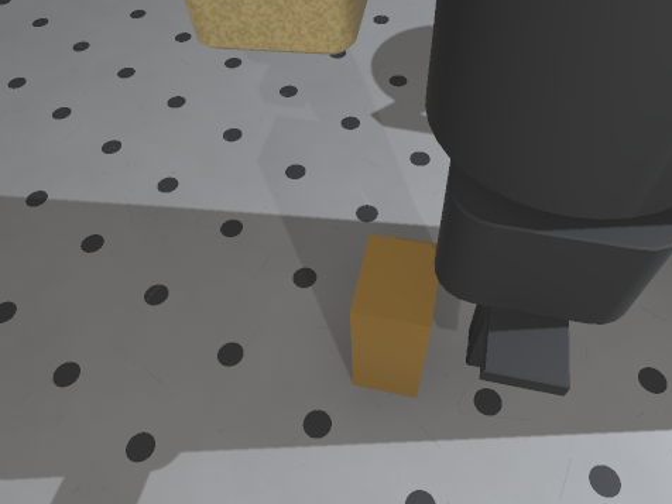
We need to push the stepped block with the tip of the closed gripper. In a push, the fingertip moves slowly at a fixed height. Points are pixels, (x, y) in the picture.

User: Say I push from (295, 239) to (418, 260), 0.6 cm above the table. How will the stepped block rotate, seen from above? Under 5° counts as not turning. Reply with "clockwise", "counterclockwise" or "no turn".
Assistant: clockwise
